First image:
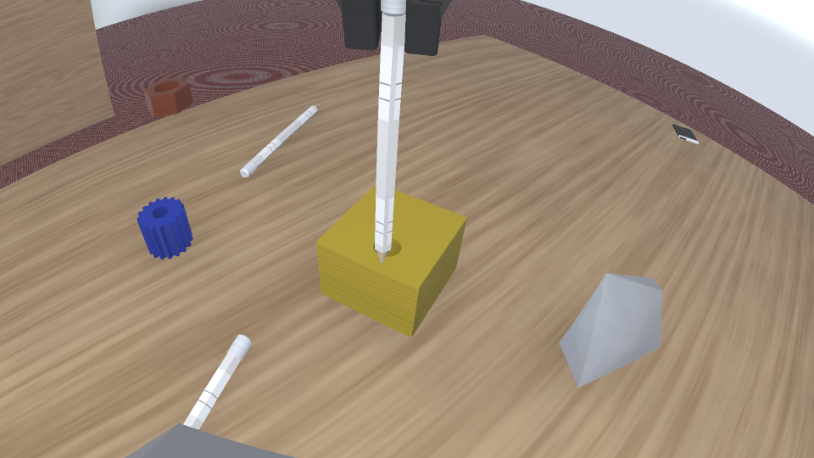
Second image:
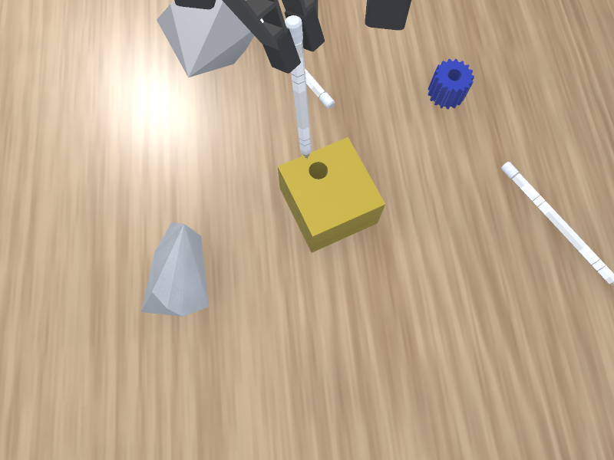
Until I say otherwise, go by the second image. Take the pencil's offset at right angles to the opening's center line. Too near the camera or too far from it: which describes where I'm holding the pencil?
Too far from it.

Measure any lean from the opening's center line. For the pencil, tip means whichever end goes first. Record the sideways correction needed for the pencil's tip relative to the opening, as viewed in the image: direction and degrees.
Left, 4°

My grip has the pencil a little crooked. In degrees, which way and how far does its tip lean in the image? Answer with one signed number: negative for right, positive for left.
-4°

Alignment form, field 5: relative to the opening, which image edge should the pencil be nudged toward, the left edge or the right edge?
Right edge

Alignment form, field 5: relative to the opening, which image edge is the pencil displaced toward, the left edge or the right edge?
Left edge

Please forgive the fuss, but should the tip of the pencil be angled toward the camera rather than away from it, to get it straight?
No

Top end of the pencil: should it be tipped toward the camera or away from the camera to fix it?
toward

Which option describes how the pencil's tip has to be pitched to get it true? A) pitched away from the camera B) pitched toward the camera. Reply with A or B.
A
